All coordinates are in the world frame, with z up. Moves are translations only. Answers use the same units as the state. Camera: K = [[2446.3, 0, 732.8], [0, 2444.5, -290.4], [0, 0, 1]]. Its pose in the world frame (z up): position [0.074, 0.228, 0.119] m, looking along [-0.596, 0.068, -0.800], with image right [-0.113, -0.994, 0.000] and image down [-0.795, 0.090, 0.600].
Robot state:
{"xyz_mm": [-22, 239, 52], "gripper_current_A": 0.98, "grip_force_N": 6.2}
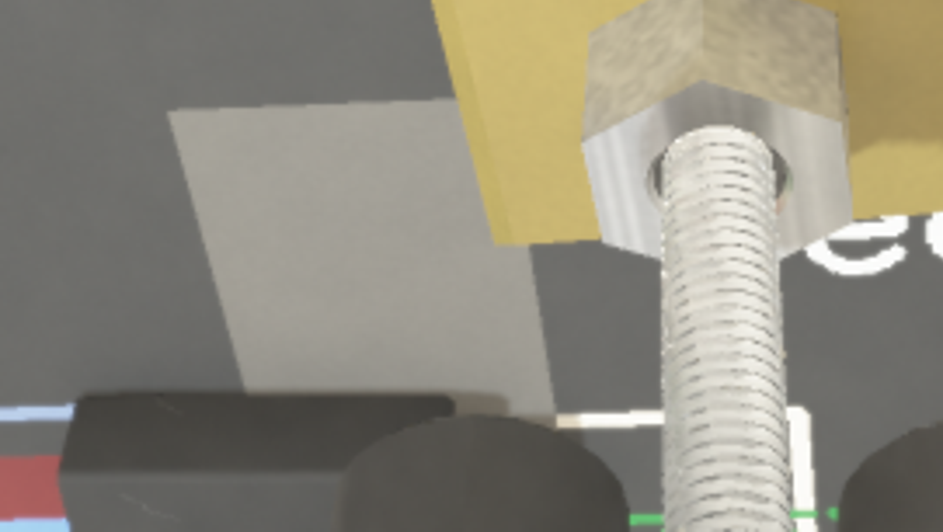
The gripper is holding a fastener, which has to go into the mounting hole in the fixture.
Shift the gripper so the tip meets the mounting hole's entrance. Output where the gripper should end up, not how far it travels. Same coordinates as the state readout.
[-25, 239, 51]
